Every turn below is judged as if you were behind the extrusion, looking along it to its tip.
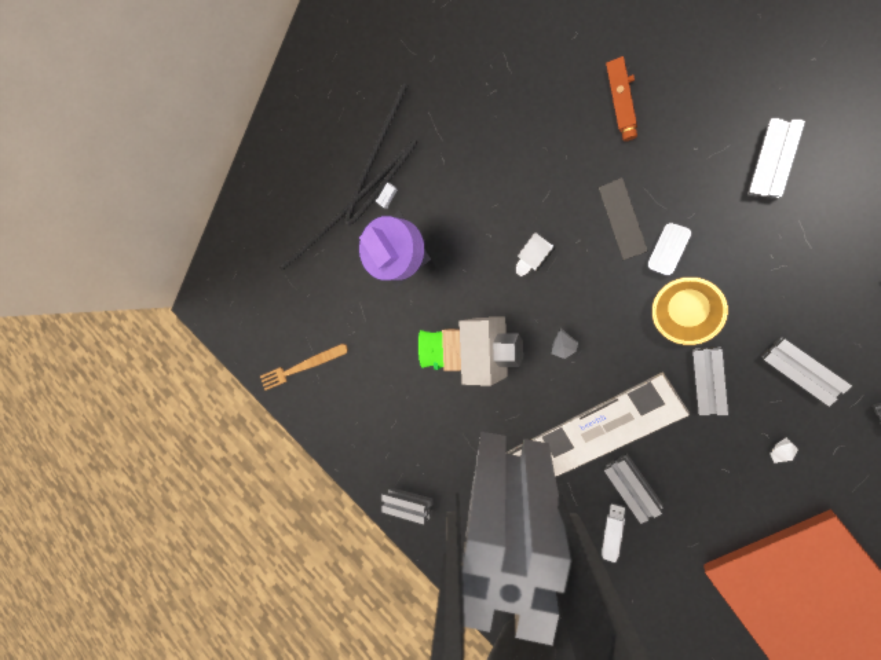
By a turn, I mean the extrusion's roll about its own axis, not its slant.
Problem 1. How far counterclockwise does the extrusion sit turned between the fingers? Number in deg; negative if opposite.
-6.6
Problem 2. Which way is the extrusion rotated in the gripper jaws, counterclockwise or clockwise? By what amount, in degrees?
Clockwise, 6.6°
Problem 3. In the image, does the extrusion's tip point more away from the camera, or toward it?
Away
